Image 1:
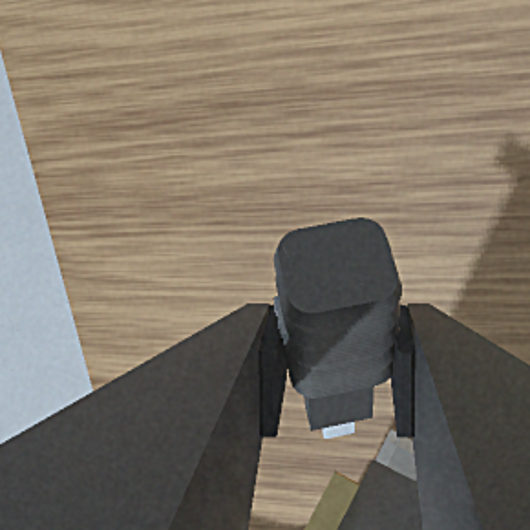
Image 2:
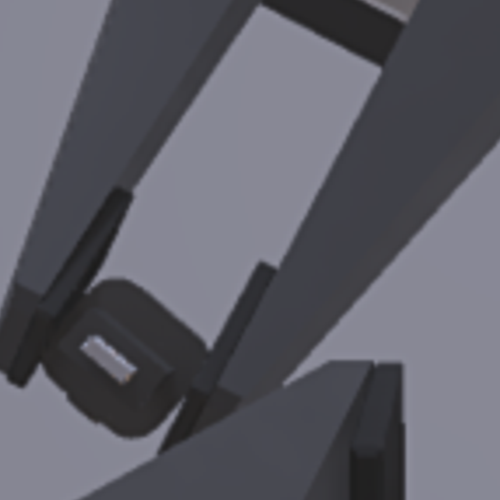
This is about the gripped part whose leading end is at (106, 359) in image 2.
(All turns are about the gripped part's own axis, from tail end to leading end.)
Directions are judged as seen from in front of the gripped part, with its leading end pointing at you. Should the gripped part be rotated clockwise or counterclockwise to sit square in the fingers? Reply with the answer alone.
counterclockwise
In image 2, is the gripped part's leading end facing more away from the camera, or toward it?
toward
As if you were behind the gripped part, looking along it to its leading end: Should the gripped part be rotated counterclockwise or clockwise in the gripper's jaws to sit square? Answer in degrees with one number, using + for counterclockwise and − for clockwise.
-13
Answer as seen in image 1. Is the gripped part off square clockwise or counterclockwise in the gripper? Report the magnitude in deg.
counterclockwise, 13 degrees
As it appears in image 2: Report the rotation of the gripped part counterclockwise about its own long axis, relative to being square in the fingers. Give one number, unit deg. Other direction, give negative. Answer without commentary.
-13
